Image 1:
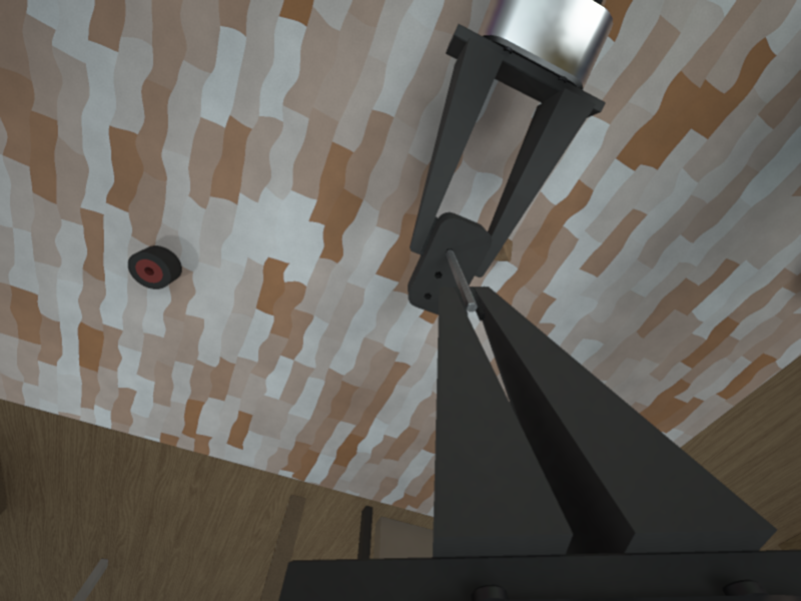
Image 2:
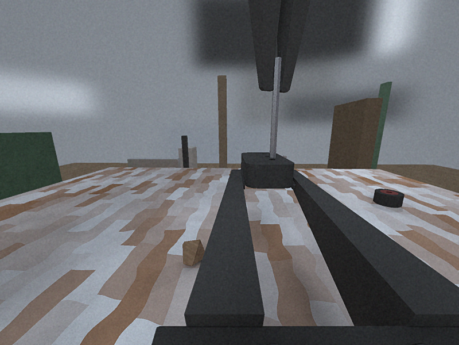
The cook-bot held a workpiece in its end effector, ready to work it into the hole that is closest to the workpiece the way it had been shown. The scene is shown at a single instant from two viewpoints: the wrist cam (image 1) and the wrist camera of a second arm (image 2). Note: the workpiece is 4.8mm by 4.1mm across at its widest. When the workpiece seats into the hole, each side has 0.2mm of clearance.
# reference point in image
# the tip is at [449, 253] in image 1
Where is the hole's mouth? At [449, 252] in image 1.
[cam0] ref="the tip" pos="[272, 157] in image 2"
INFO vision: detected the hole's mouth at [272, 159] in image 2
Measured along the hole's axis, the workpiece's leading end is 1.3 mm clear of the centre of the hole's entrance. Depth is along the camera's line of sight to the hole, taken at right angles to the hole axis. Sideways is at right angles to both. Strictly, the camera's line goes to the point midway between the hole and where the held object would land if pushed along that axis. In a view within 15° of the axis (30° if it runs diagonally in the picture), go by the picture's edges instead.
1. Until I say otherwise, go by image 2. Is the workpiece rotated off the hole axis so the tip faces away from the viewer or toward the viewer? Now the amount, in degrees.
0.0 degrees
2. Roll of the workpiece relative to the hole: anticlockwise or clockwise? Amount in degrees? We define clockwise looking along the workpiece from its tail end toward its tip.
Hard to tell from this view: probably between 7.0 degrees clockwise and 24.0 degrees anticlockwise. I'd look again from closer, or from another side.
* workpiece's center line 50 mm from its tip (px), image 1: [464, 290]
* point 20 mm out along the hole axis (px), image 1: [454, 264]
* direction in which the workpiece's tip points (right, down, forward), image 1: [0.00, -0.47, 0.88]
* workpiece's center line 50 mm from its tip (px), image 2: [276, 84]
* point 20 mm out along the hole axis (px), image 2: [273, 131]
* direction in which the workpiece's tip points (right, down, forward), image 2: [0.00, 0.97, 0.23]
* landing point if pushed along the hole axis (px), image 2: [272, 159]
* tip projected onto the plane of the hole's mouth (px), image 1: [449, 252]
